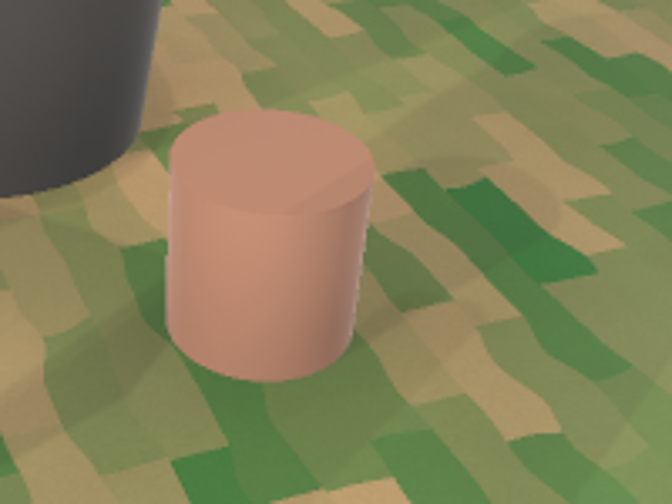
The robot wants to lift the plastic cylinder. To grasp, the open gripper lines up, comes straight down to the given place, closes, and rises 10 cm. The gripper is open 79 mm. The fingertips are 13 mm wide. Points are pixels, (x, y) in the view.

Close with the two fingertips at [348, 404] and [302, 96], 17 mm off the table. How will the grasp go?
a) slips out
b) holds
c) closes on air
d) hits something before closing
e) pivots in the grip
b
